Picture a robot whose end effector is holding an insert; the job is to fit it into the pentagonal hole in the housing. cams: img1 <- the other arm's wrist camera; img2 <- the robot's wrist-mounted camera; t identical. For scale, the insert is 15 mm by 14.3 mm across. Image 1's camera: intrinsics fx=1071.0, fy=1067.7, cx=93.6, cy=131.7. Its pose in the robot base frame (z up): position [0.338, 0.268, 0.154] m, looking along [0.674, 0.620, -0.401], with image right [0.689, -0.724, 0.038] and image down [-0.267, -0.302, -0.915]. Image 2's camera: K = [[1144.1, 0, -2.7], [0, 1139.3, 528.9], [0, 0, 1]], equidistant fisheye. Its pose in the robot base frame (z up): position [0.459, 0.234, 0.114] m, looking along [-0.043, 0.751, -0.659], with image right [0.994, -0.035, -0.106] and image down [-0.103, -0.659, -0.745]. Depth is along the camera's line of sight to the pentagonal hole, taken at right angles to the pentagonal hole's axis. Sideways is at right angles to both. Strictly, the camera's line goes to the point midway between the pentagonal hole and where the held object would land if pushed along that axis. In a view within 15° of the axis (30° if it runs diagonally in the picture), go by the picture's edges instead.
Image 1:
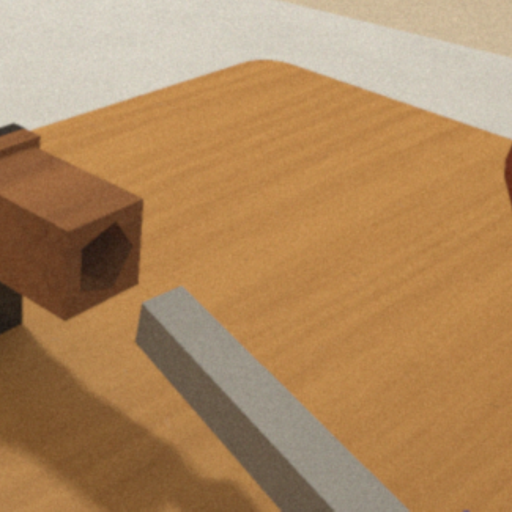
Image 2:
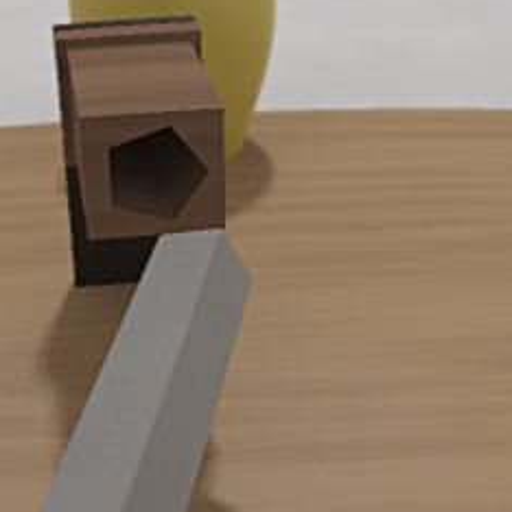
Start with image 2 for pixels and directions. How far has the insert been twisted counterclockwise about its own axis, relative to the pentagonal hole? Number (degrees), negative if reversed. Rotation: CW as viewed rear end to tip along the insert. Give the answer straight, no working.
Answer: -6
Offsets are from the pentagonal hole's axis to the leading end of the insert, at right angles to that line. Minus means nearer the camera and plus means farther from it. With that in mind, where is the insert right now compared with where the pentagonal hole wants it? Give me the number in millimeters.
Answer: +10.8 mm
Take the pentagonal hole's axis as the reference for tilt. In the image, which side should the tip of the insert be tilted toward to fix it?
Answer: Left
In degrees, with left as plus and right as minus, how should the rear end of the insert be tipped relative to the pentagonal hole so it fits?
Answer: -18°
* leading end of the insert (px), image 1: [165, 318]
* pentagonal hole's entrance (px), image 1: [104, 259]
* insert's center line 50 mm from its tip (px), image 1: [313, 476]
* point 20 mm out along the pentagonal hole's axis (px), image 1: [177, 299]
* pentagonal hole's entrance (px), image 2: [154, 174]
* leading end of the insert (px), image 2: [200, 269]
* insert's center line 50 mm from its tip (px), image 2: [123, 481]
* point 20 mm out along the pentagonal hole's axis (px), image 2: [171, 232]
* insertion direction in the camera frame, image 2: [0.00, -0.66, 0.75]
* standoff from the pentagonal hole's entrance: 13.3 mm
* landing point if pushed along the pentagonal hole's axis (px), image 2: [188, 229]
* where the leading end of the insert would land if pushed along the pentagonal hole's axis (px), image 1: [119, 292]
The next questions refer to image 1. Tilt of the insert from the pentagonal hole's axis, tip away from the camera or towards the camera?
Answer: away
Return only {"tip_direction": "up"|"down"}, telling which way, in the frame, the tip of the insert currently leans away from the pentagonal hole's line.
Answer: {"tip_direction": "up"}
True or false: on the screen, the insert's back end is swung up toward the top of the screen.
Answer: False
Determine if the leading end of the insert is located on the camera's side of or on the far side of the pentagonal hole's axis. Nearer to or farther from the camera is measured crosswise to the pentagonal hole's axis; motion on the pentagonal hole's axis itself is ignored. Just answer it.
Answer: far side
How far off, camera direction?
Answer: 10.1 mm too far from the camera.
